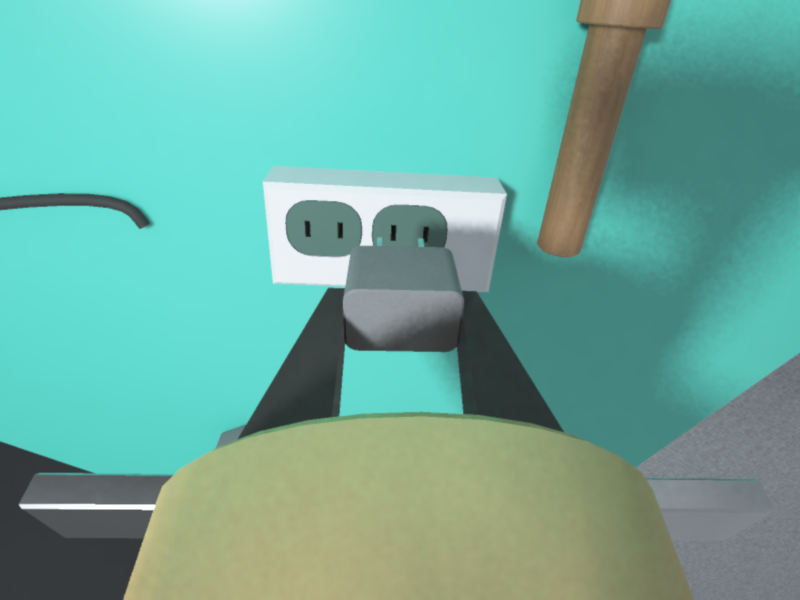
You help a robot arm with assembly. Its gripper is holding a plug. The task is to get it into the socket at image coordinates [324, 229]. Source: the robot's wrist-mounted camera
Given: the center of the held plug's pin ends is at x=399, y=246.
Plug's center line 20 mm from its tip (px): x=401, y=278
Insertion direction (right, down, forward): [-0.02, -0.54, 0.84]
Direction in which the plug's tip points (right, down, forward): [-0.02, -0.54, 0.84]
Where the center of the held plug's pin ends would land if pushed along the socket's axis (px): x=398, y=203
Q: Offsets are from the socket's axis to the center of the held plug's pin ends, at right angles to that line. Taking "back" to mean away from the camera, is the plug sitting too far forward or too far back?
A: too far forward
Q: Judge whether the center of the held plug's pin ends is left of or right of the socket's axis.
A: Right
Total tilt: 0.0 degrees
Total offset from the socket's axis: 31 mm
